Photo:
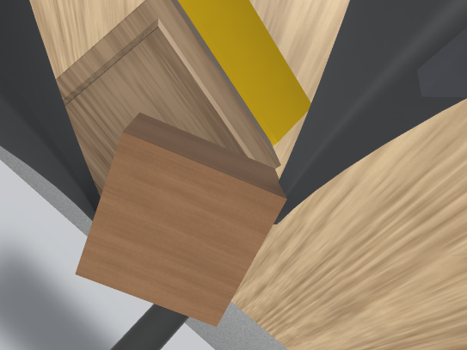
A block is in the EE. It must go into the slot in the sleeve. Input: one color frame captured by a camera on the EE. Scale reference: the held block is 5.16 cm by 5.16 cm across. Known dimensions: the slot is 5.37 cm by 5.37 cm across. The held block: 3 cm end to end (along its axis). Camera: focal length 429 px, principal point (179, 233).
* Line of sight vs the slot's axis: 17°
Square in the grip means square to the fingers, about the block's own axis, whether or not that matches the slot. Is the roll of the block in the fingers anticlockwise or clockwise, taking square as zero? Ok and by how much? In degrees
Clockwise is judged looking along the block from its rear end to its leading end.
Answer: 21° clockwise
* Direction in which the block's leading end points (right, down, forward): [0.08, -0.44, 0.90]
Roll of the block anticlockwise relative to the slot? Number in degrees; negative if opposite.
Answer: 32
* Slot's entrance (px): (144, 143)
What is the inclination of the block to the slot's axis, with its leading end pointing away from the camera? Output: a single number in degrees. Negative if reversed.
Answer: 0
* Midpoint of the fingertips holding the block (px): (184, 214)
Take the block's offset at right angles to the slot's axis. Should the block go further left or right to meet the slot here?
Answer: left
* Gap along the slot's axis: 0.1 mm
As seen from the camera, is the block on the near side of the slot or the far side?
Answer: far
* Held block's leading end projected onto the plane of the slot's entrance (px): (181, 203)
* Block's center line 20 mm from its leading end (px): (176, 225)
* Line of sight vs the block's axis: 22°
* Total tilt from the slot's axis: 0°
